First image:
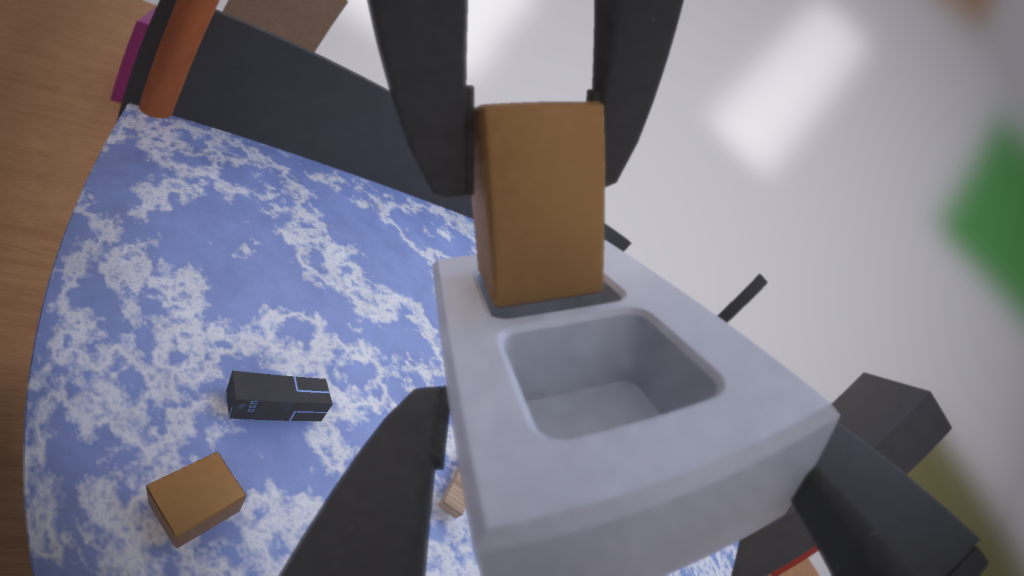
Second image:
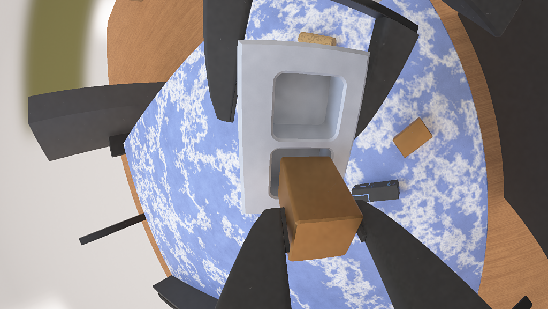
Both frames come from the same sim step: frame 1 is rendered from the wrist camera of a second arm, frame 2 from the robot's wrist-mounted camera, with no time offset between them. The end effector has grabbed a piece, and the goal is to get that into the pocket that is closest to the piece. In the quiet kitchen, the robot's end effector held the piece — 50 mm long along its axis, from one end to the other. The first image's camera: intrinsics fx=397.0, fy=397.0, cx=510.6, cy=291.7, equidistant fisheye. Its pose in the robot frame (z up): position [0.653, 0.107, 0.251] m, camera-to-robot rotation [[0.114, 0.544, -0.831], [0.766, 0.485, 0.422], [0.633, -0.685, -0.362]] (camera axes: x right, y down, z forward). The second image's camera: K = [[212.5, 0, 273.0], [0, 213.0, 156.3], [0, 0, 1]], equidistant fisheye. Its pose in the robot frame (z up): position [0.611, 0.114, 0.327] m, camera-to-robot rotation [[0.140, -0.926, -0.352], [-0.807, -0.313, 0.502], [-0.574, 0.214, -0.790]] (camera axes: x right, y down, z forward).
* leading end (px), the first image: (536, 280)
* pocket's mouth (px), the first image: (543, 281)
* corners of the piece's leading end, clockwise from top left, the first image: (480, 270), (565, 259), (601, 292), (497, 308)
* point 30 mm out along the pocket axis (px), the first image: (540, 179)
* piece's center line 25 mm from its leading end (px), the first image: (532, 196)
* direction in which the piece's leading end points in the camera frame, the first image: [0.06, 0.91, 0.41]
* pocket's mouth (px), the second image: (300, 175)
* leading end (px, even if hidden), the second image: (303, 176)
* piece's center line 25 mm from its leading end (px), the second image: (312, 204)
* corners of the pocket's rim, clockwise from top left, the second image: (272, 149), (333, 149), (322, 196), (270, 198)
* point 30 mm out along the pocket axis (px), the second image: (311, 209)
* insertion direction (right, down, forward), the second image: [-0.09, -0.52, 0.85]
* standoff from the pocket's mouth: 0 mm
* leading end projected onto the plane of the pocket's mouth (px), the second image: (303, 176)
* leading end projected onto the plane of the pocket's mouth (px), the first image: (536, 281)
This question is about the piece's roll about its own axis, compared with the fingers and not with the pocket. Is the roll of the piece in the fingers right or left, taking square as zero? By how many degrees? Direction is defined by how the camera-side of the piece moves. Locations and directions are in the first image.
6° left
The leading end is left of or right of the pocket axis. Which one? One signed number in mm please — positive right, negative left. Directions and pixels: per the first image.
-2
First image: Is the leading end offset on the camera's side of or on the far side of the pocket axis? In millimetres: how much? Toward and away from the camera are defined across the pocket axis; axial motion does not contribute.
1 mm to the far side
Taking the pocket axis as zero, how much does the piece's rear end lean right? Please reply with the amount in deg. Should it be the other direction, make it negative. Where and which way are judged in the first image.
0
